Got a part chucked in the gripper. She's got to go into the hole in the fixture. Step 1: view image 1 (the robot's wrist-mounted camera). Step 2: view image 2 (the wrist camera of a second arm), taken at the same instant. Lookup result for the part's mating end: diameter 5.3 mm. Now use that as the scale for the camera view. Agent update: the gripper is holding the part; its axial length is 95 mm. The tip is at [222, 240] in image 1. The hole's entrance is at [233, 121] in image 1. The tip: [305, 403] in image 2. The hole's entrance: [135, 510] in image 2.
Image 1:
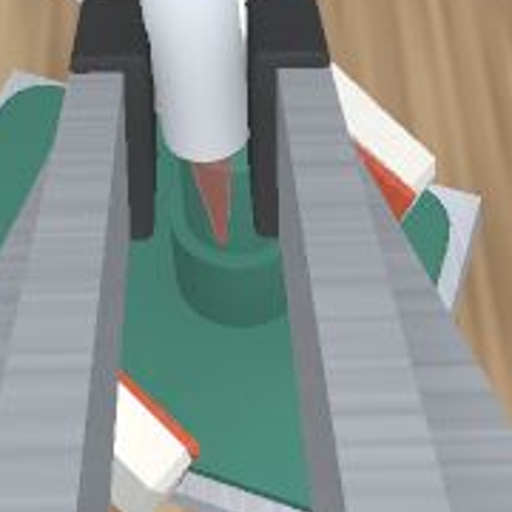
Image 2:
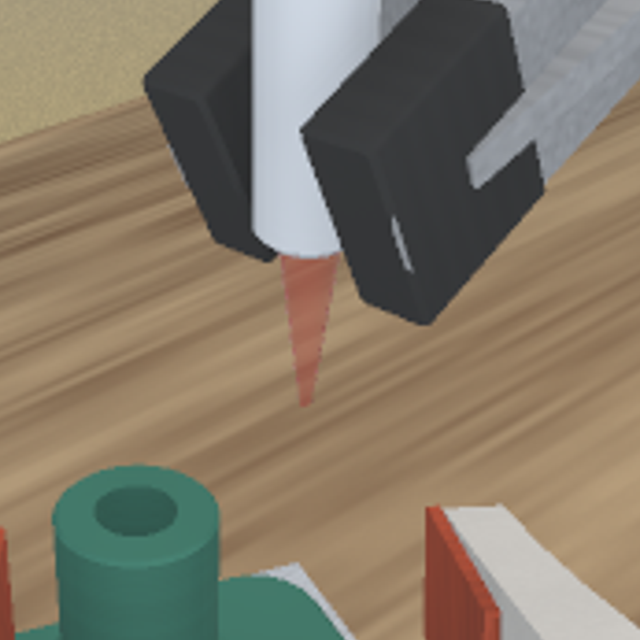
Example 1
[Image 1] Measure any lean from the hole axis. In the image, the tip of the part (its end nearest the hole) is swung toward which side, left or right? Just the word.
right
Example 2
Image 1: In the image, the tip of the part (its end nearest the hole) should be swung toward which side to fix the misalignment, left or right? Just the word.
left
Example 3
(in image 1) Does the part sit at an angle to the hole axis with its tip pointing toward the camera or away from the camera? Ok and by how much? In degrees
Toward, 5°
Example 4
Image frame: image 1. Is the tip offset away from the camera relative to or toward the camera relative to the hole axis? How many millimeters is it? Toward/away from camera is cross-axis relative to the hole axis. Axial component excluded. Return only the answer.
Toward, 19 mm
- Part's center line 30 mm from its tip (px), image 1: [196, 48]
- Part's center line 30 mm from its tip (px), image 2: [313, 92]
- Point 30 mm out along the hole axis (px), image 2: [127, 182]
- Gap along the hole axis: 3 mm
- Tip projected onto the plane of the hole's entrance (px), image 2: [303, 432]
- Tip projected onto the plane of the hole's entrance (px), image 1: [223, 256]
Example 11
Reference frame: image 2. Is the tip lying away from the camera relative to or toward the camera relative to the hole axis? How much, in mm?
Away, 12 mm
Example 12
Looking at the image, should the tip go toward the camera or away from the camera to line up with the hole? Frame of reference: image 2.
Toward
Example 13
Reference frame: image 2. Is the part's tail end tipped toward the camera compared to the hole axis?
Yes
